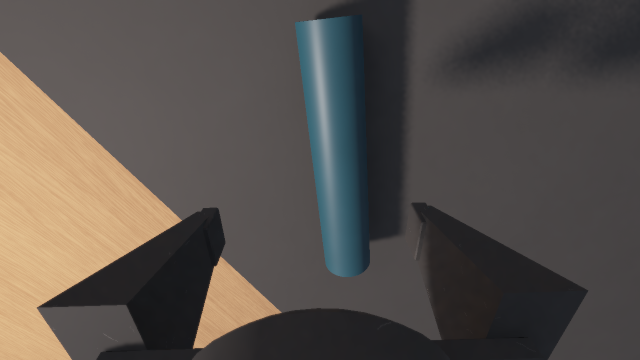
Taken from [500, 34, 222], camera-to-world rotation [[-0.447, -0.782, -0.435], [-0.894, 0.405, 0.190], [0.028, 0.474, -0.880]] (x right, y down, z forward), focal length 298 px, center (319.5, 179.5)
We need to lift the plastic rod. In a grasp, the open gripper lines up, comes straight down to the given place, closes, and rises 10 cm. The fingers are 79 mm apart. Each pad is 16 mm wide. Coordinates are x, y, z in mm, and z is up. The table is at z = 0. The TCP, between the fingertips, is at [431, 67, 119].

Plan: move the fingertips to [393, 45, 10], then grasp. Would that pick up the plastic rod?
Yes.

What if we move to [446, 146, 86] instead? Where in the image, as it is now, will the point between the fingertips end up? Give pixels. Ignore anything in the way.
[174, 222]

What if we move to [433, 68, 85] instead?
[310, 181]
